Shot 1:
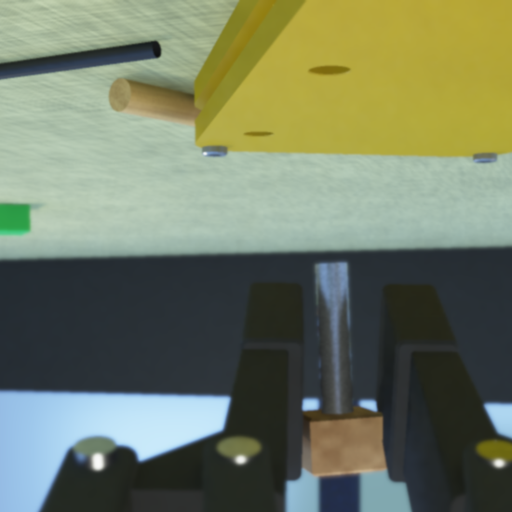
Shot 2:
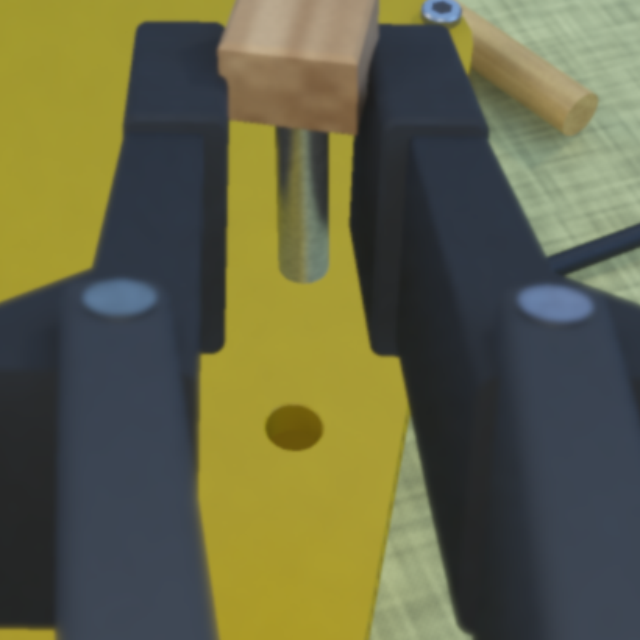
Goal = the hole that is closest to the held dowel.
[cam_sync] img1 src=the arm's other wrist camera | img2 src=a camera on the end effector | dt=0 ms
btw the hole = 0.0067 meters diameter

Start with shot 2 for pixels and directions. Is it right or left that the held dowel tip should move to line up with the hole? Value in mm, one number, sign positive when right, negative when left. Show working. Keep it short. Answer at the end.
Tip at (303, 265), hole at (294, 426)
Gap along the axis ≈ 31.0 mm
Pushed straight in, it lands at (295, 449)
Its miss has a component of 2.7 px right
Scale that way ≈ 8.63 px/mm
Offset = 2.7 / 8.63 = 0.3 mm
Answer: -0.3
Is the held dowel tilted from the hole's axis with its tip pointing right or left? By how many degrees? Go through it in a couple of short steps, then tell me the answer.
Tip at (303, 265)
30 mm back along its center line: (300, 35)
If it were straight, that would be at (313, 36)
The difference has a component of 12.8 px left
At about 11.15 px/mm, that's 12.8 / 11.15 = 1.1 mm
Its rear end leans asin(1.1 / 30) = 2° that way, so its tip points right
Answer: right, 2°
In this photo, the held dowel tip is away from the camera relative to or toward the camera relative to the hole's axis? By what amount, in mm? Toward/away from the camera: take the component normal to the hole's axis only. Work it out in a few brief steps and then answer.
Shot 2: tip at (303, 265), hole at (294, 426)
Shot 1: tip at (331, 263), hole at (329, 70)
Let g be the gap along the axis, d the offset away from shot 2's camera, and s the offset to the right in shot 2
s ≈ 0.3 mm
In shot 2 it looks 16.3 mm out along the axis: 0.61 g + 0.79 d = 16.3
In shot 1 it looks 29.5 mm out along the axis: 0.97 g + 0.23 d - 0.02 s = 29.5
Solving: g = 31.2 mm, d = -3.5 mm
Answer: toward, 3.5 mm
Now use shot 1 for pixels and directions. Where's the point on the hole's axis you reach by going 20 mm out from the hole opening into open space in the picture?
(330, 195)
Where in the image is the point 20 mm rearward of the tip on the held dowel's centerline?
(336, 388)
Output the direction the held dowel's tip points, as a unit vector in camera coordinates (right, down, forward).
[-0.05, -1.00, -0.06]
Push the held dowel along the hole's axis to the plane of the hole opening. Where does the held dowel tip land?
(330, 66)
